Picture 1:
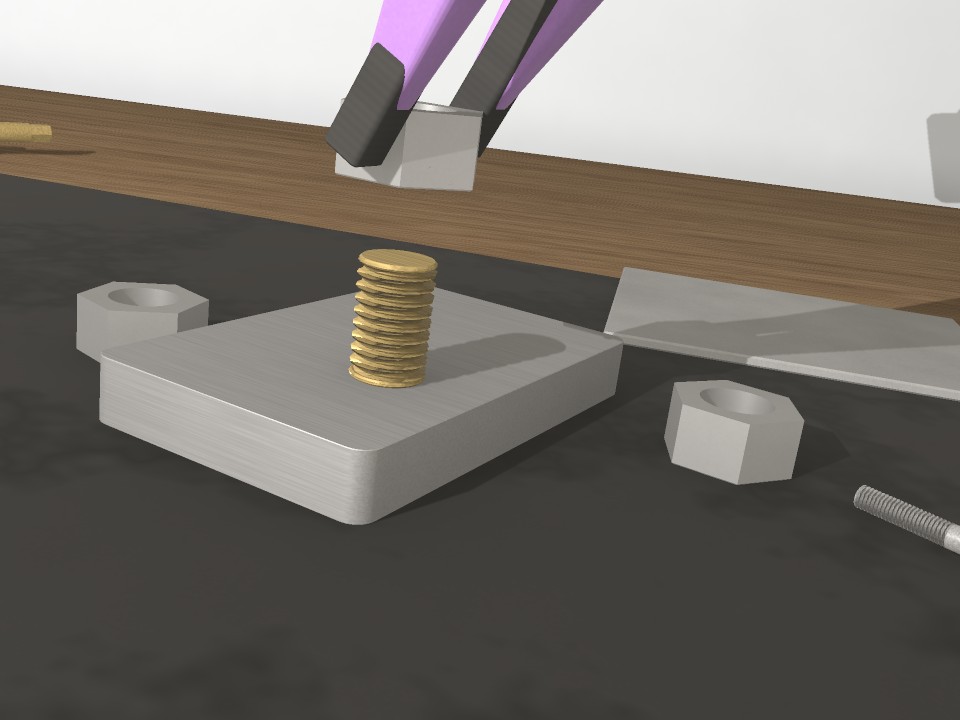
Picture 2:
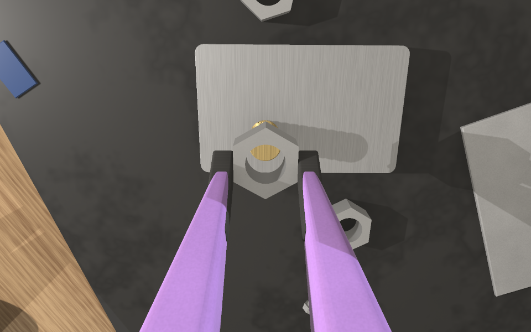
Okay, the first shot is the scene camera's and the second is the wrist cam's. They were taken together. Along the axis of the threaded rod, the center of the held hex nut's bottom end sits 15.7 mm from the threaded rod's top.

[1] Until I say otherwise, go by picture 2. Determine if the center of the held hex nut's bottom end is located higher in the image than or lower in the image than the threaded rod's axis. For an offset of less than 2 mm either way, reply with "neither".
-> neither
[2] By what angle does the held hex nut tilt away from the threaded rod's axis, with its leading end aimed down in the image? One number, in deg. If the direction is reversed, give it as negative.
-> 0
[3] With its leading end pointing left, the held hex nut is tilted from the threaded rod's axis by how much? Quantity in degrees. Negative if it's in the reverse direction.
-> 0
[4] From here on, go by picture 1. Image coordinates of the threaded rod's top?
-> (398, 257)
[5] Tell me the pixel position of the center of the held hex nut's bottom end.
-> (407, 177)
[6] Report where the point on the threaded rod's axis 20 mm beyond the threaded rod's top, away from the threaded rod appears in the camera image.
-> (409, 155)
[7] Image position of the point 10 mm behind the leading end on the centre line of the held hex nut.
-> (412, 125)
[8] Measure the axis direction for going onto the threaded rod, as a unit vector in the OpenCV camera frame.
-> [-0.12, 0.95, 0.29]
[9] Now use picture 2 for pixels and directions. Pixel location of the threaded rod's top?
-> (265, 145)
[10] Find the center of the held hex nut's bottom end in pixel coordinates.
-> (265, 155)
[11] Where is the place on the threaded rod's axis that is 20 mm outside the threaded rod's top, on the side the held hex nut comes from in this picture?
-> (265, 157)
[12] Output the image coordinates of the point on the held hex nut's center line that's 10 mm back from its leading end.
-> (265, 161)
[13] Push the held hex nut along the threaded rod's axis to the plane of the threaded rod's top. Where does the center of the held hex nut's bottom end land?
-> (265, 145)
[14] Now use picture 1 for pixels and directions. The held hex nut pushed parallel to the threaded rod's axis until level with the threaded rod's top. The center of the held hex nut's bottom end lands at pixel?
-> (398, 257)
